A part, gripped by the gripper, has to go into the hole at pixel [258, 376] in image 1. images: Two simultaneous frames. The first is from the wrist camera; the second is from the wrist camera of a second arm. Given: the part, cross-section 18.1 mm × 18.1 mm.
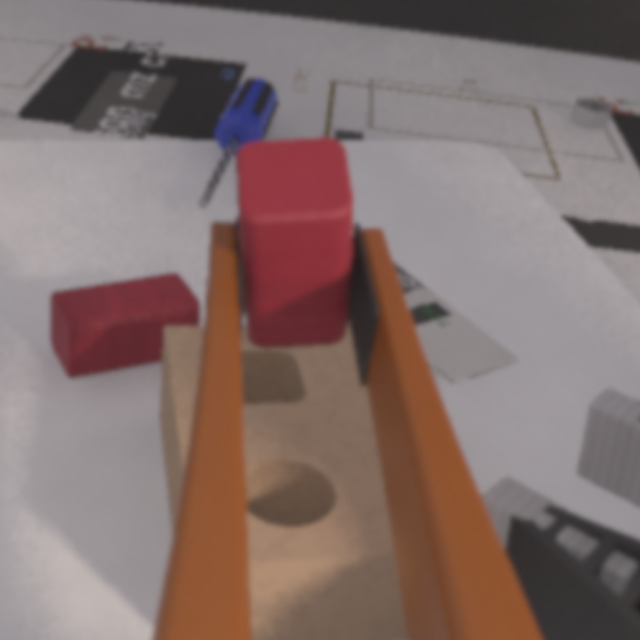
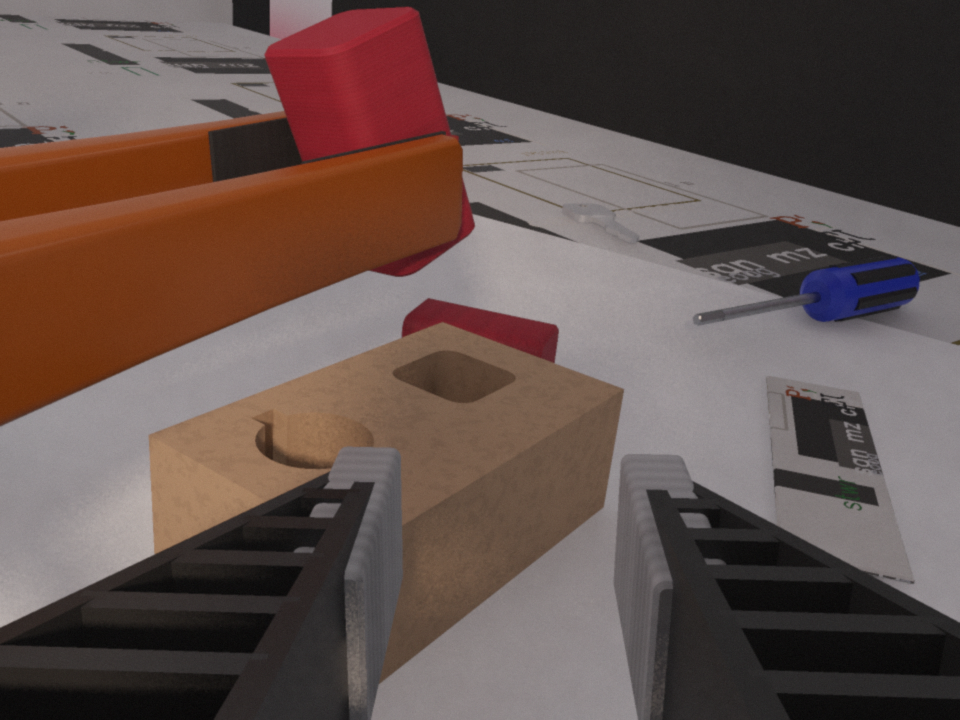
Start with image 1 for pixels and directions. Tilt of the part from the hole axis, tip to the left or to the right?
right
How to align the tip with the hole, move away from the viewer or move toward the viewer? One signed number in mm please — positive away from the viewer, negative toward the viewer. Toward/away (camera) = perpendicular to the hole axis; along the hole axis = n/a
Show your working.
Image 1: tip at (295, 309), hole at (258, 376)
Image 2: tip at (407, 246), hole at (454, 375)
Let g be the gap along the axis, d the offset away from image 1's camera, and s the offset to the right in image 1
s ≈ 5.5 mm
In image 1 it looks 13.0 mm out along the axis: 0.81 g + 0.59 d - 0.01 s = 13.0
In image 2 it looks -9.4 mm across the axis (right is positive): 0.76 d + 0.65 s = -9.4
Solving: g = 28.6 mm, d = -17.1 mm
Final answer: 17.1
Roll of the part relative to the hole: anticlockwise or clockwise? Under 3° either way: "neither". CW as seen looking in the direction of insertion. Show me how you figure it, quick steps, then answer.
Across its tip, its midline runs from (249, 311) to (340, 306)
Matched to the hole, that would run from (250, 315) to (339, 302)
So it's rolled about 6° clockwise
Final answer: clockwise
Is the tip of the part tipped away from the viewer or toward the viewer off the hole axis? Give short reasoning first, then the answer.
If it were straight, the part would be seen about 58° from end-on
It's seen about 37° from end-on
Its back end leans 58 - 37 = 21° toward the viewer, so its tip points away from the viewer
Final answer: away
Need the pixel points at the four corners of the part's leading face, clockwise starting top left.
(248, 276), (336, 271), (344, 343), (251, 348)
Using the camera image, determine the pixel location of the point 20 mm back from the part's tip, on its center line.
(294, 236)
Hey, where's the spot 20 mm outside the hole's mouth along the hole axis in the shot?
(267, 297)
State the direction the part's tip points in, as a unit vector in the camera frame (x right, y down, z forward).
[0.11, 0.71, 0.69]
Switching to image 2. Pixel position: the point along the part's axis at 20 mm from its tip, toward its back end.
(370, 127)
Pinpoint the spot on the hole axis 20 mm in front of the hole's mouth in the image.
(464, 273)
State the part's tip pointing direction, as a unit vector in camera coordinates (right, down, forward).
[0.24, 0.82, 0.52]
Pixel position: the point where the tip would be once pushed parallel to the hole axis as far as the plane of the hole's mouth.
(396, 407)
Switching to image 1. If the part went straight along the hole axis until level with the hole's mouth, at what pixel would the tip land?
(278, 430)
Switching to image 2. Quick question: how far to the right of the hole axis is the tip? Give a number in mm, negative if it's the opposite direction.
-9.9
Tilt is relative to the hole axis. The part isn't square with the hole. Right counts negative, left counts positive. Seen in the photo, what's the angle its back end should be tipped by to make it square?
-19°
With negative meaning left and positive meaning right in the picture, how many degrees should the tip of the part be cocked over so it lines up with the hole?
-19°
